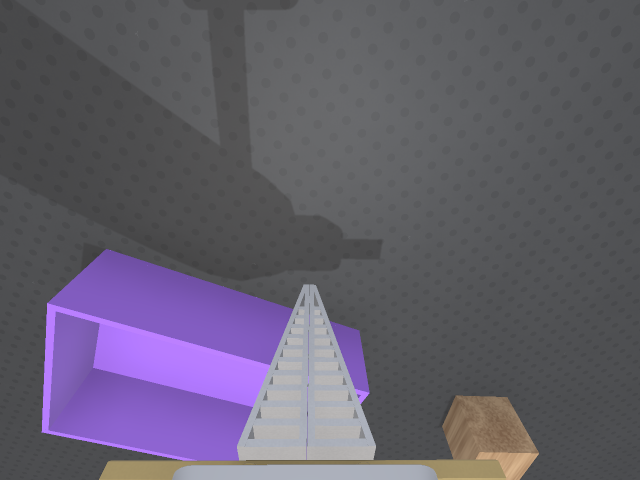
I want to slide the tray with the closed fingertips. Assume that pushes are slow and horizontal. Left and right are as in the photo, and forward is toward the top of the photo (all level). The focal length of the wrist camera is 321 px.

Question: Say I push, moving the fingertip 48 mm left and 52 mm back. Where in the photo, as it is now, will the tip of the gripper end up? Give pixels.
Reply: [237, 356]

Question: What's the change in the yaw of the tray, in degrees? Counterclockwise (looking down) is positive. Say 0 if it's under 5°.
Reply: 0
